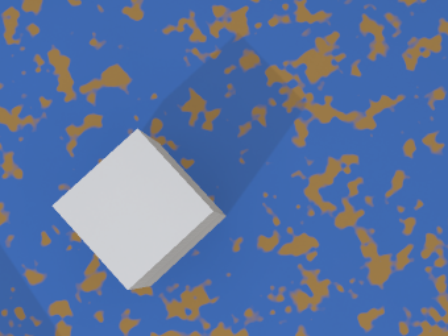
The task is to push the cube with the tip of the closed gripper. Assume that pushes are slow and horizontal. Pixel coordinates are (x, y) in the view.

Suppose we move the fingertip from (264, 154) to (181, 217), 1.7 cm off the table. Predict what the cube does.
It slides, and turns clockwise by about 30° (seen from above).

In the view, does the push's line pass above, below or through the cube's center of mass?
Below it

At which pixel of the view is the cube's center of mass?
(144, 211)
